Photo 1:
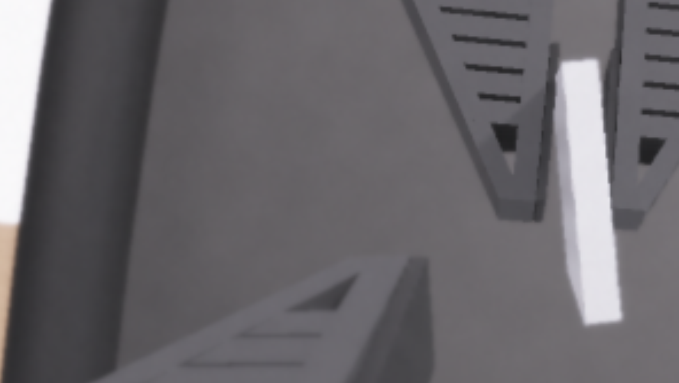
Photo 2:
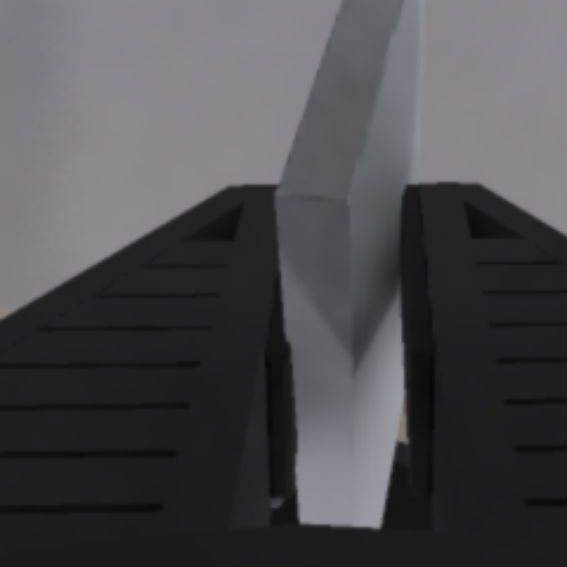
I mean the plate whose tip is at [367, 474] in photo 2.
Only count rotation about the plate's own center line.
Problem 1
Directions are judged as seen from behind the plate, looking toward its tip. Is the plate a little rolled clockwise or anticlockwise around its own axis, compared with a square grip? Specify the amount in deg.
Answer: Clockwise, 11 deg
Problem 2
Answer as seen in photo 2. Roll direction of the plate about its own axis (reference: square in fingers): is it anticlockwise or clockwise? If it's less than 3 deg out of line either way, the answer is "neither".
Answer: Clockwise
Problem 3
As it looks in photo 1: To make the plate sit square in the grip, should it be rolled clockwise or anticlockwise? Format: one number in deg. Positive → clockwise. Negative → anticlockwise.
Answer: 11
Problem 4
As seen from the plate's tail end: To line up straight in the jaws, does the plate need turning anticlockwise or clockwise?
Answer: Anticlockwise
